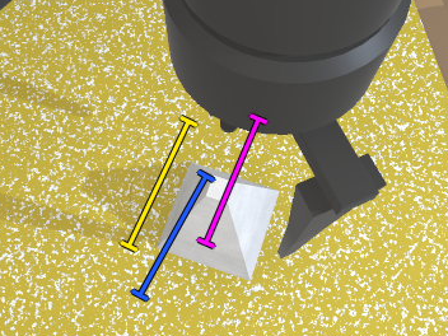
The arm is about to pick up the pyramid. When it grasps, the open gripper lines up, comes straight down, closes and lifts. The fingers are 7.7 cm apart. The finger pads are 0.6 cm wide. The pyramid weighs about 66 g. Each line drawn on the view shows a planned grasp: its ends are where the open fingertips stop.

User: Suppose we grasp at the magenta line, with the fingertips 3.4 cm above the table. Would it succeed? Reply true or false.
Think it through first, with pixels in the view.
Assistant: Open fingertips: (205, 242) and (258, 119)
Way in: clear.
The fingers overlap it by 2.0 cm from their tips.
Width at the pads: 2.8 cm
Once gripped, the pads press on it about 25° from head-on.
Weight: about 66 g
Center of mass: (219, 210), 0.2 cm horizontally from the middle of where it's gripped
The pads can hold that.
Answer: true
